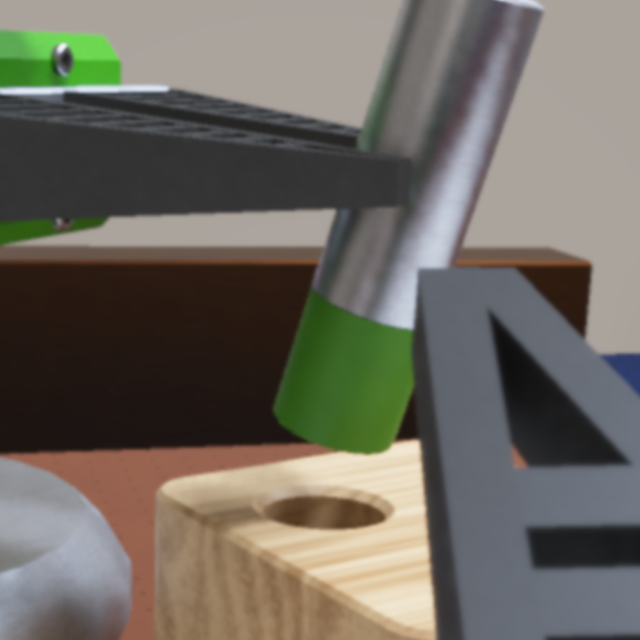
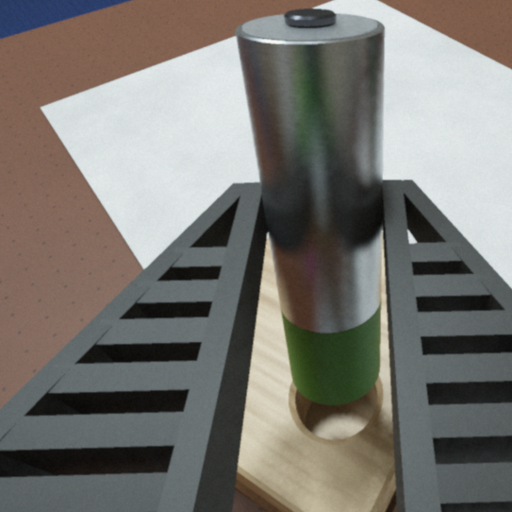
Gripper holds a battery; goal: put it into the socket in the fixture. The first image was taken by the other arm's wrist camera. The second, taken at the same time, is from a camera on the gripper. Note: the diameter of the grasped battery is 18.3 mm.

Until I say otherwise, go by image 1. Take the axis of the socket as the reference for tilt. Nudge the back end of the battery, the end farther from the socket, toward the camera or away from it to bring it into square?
Away from it
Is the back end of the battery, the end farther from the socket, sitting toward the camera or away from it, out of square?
Toward the camera
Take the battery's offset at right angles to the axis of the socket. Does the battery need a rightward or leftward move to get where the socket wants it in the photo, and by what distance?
Leftward, 0.8 mm
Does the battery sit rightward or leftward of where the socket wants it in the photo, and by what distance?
Rightward, 0.8 mm
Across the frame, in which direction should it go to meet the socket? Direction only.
left
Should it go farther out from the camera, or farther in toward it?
Farther out from the camera, 1.1 mm.
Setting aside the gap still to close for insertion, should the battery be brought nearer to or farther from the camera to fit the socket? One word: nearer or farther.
farther
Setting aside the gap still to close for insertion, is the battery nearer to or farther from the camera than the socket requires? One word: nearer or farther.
nearer
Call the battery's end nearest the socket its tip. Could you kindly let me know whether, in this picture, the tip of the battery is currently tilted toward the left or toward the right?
The tip is tilted toward the left.
